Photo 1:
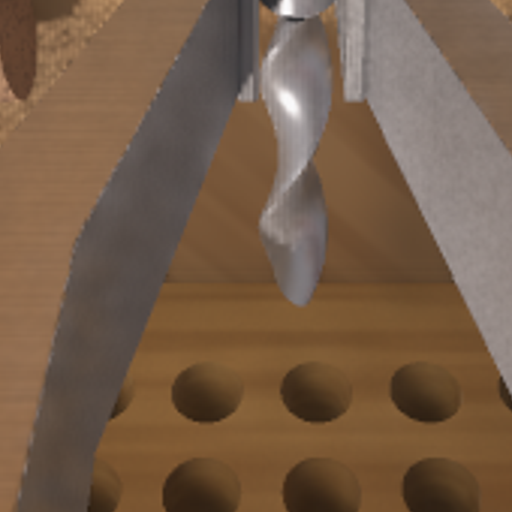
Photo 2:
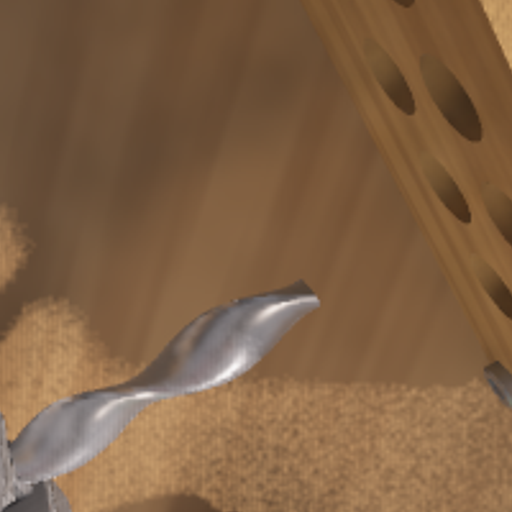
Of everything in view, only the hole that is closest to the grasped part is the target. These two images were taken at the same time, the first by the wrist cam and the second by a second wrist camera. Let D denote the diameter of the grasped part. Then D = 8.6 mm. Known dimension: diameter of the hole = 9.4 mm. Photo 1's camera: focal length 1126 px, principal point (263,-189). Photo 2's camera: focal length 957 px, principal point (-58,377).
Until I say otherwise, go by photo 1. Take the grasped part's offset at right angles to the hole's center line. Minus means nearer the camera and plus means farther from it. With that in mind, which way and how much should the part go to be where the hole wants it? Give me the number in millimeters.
-1 mm
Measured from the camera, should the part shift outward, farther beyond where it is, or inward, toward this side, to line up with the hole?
Inward
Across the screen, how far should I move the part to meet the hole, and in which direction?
3 mm to the right
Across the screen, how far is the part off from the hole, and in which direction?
3 mm to the left
